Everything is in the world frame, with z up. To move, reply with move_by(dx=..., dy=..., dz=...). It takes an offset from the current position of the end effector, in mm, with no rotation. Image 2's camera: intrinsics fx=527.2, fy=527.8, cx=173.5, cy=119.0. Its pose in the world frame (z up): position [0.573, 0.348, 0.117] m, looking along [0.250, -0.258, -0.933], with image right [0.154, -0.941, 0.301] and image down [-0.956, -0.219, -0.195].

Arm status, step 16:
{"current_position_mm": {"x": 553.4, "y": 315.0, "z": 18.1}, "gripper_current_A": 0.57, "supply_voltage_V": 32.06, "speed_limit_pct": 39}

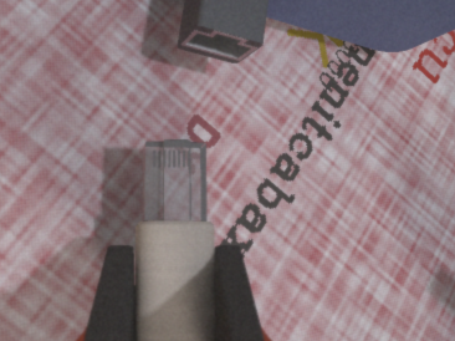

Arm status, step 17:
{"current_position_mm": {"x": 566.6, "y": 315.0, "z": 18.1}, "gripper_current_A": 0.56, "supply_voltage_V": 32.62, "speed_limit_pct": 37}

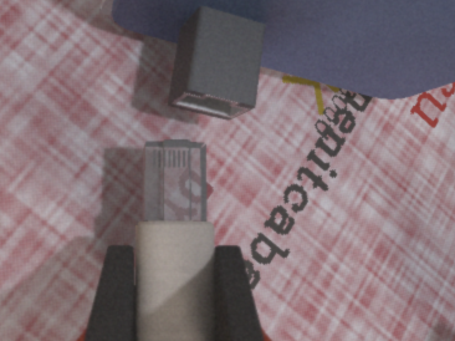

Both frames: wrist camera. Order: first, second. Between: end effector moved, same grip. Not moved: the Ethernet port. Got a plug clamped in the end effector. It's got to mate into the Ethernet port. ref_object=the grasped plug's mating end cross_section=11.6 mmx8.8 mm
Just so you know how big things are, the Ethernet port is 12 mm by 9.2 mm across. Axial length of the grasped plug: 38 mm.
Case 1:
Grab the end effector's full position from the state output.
{"x": 566.6, "y": 315.0, "z": 18.1}
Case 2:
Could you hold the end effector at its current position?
move_by(dx=0.0, dy=0.0, dz=0.0)
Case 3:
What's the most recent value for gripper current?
0.56 A
